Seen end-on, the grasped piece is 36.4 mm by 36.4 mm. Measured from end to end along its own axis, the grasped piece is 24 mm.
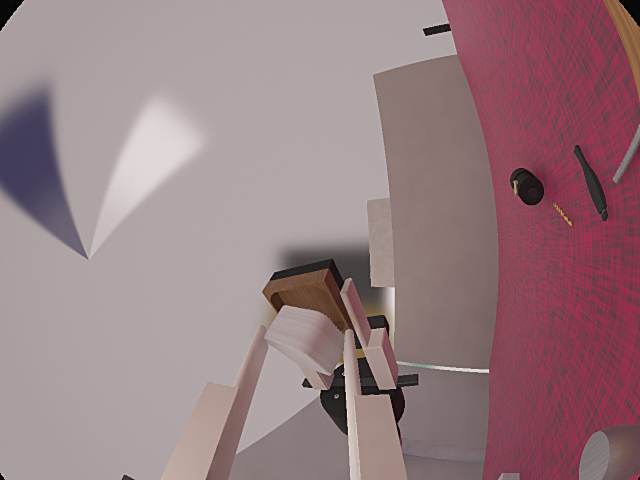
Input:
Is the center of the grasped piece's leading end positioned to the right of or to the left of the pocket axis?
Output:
Right
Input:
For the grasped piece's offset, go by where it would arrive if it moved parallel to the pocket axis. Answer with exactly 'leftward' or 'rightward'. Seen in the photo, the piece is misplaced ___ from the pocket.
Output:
rightward
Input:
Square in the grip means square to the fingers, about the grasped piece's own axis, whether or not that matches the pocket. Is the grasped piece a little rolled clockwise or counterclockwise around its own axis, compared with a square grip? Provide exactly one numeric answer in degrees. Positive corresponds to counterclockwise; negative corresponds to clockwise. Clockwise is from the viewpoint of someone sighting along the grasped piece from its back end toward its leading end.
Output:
33
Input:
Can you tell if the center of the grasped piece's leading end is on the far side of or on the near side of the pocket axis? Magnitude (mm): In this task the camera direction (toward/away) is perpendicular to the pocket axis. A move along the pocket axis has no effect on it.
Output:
Near side, 7.8 mm
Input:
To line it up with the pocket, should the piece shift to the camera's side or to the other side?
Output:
the other side
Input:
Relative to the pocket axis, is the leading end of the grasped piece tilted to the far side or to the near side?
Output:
Near side
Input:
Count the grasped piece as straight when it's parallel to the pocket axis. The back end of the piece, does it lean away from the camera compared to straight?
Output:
Yes
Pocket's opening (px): (307, 313)
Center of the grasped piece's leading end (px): (315, 324)
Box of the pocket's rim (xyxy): [264, 283, 349, 335]
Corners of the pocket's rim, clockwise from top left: (264, 293), (322, 283), (349, 331), (295, 335)
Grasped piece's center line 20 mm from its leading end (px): (299, 351)
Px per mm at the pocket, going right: 1.5
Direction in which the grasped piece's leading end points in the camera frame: [0.45, -0.71, 0.55]
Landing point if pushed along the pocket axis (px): (320, 310)
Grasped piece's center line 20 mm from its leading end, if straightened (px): (306, 350)
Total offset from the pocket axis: 10.9 mm
